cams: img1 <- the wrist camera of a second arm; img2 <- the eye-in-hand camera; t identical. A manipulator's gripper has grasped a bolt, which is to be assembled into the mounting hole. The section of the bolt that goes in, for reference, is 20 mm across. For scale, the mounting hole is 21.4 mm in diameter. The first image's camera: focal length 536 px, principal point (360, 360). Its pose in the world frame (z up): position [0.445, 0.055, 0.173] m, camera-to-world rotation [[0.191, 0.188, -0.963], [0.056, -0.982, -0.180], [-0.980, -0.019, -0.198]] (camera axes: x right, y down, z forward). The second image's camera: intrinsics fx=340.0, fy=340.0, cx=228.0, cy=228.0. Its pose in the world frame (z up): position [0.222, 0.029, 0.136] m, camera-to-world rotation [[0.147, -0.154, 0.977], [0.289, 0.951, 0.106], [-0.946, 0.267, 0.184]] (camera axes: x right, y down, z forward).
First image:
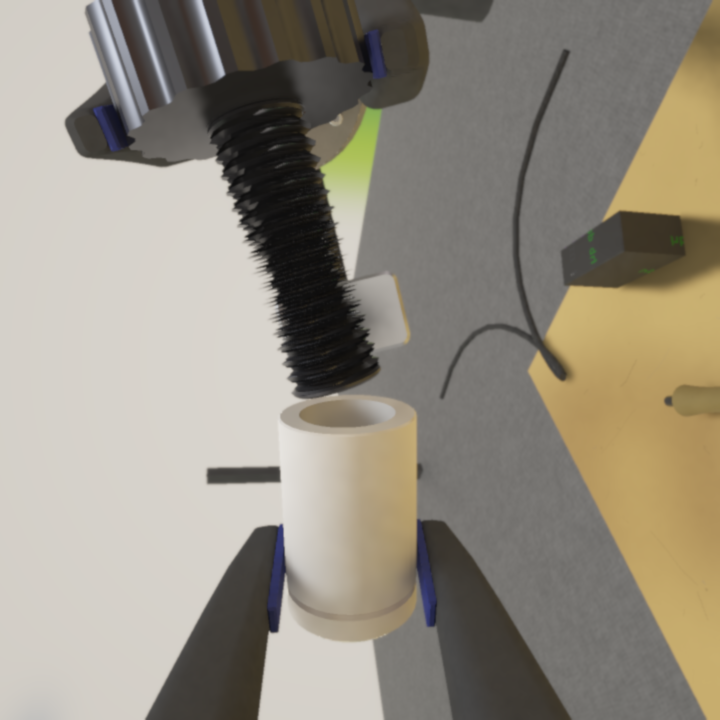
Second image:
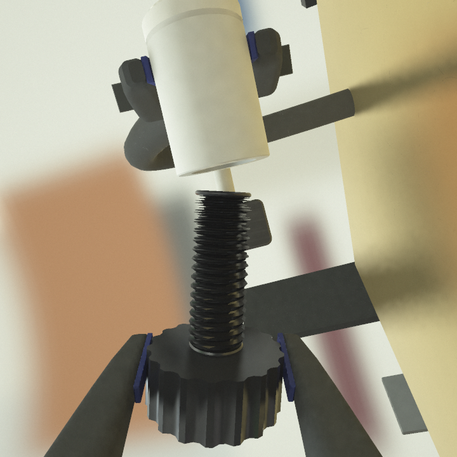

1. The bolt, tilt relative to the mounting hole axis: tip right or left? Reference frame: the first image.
right
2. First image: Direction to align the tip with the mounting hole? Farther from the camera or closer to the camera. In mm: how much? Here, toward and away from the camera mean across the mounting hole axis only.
farther, 5 mm
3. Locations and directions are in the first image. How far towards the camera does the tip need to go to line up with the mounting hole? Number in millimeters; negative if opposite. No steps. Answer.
-5
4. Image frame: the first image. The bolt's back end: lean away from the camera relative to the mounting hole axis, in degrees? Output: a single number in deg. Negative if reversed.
2
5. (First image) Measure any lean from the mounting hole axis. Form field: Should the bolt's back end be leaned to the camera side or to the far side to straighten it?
The back end should be leaned 2° to the camera side.
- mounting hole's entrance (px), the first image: (347, 412)
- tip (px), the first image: (337, 383)
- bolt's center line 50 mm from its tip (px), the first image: (262, 141)
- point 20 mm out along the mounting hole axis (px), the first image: (345, 322)
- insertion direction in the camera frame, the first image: [0.02, 0.98, 0.20]
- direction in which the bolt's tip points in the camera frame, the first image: [0.28, 0.94, 0.17]
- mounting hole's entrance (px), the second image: (223, 166)
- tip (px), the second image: (223, 191)
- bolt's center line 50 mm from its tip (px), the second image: (216, 333)
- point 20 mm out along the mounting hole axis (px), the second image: (236, 226)
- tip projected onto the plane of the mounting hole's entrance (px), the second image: (218, 168)
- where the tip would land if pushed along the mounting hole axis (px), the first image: (338, 419)
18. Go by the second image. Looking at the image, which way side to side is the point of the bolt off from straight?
Right
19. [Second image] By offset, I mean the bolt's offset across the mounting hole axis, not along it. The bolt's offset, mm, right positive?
-2 mm
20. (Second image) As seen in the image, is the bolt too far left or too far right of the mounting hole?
Too far left
